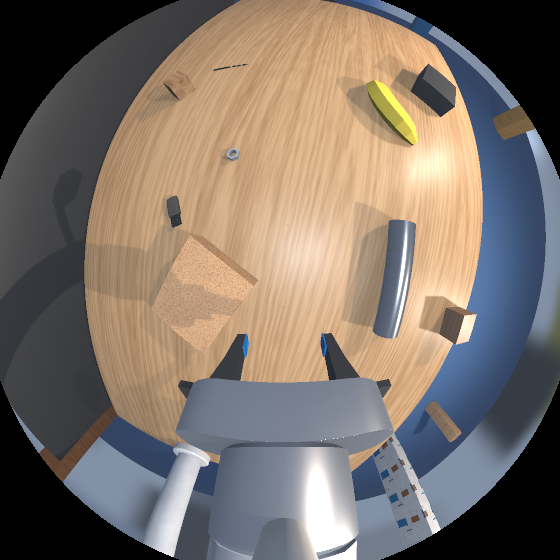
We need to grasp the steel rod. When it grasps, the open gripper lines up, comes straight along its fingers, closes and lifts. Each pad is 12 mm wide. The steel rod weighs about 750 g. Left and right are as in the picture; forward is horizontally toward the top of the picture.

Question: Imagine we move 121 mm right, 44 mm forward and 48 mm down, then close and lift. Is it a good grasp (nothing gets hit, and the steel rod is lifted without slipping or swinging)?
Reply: Yes

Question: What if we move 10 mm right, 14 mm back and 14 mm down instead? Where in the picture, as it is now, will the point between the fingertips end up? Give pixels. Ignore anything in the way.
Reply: (295, 345)

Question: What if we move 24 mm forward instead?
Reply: (284, 311)

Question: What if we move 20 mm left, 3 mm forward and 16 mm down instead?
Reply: (262, 326)

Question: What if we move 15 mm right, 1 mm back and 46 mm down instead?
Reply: (298, 319)
